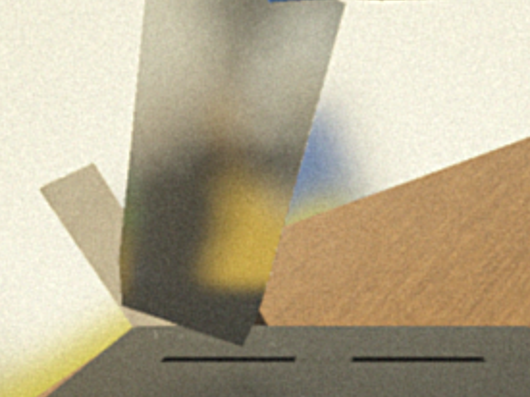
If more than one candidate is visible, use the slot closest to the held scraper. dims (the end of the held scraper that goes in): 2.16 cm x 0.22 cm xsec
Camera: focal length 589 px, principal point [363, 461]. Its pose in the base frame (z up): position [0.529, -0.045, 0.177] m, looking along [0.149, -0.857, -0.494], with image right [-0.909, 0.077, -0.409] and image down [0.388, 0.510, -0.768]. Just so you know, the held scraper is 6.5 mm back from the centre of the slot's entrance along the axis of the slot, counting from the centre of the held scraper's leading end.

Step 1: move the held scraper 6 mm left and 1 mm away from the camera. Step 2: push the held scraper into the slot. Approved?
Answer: Not yet. That move goes the wrong way. Tilt the held scraper's tail end 16° left and 18° away from the camera, pivoting on its leading end. Shift the held scraper 6 mm right and 1 mm away from the camera. Then slide it straight in.
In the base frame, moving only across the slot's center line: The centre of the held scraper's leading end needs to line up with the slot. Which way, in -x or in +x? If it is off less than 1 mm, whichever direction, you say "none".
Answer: -x
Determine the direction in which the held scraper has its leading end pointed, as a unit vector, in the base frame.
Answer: [0.68, -0.21, -0.70]
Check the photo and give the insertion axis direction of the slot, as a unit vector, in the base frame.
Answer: [0.41, 0.04, -0.91]
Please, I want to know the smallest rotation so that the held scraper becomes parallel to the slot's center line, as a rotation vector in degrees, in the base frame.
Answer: [13, 20, 7]
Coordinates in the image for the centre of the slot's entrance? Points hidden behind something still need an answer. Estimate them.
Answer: [229, 359]
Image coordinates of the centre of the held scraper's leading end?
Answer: [184, 325]
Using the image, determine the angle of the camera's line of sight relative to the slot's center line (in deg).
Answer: 72
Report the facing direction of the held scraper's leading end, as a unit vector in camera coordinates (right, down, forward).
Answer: [-0.35, 0.70, 0.63]
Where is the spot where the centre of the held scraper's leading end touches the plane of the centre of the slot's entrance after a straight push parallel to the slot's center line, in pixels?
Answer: [190, 363]
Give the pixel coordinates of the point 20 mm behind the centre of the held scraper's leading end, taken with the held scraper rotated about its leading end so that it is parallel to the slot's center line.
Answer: [164, 189]
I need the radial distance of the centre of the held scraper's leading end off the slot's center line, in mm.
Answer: 6
